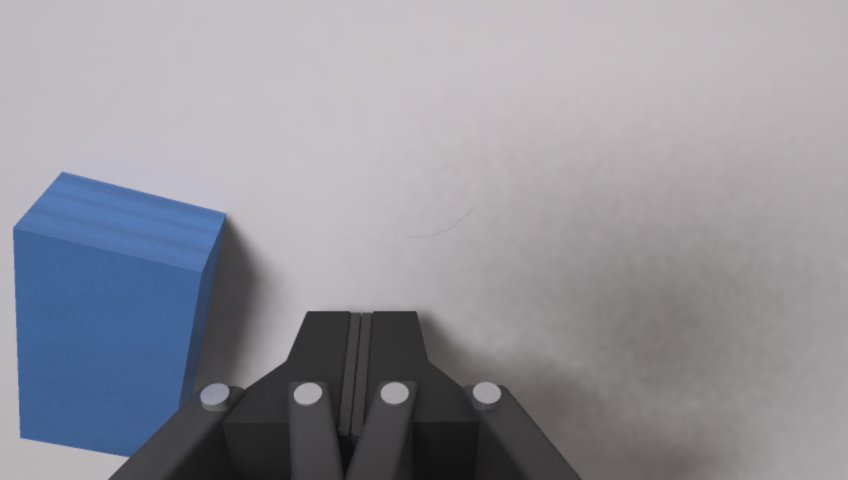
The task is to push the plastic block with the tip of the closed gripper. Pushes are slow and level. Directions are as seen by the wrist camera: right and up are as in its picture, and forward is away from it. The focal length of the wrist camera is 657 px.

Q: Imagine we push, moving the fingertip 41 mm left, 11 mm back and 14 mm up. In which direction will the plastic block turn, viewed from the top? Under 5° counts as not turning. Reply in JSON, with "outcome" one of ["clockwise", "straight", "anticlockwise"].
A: {"outcome": "anticlockwise"}

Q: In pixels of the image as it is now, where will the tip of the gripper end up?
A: [141, 287]

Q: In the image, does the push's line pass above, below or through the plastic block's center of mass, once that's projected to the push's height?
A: Above it
